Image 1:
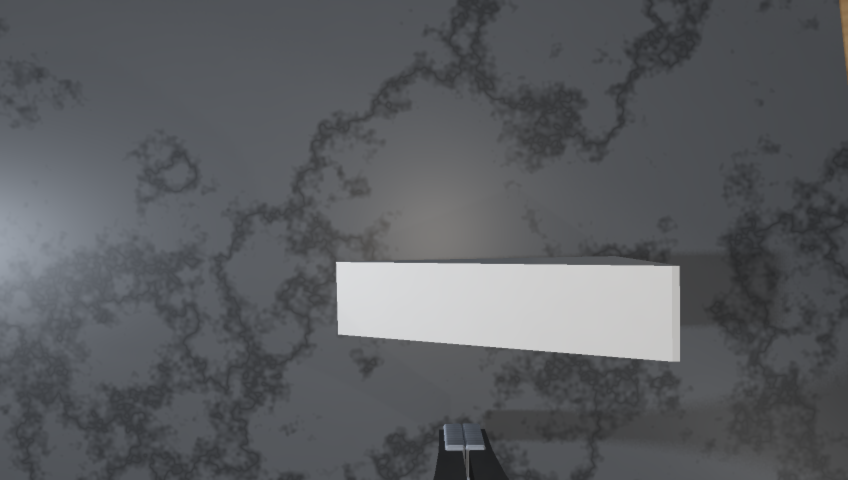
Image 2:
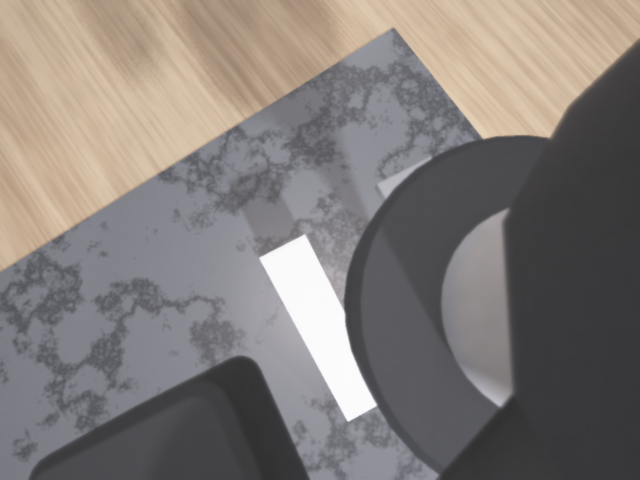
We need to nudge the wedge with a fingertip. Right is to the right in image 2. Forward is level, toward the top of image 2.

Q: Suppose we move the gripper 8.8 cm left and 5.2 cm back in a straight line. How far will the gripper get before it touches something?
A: About 3.0 cm
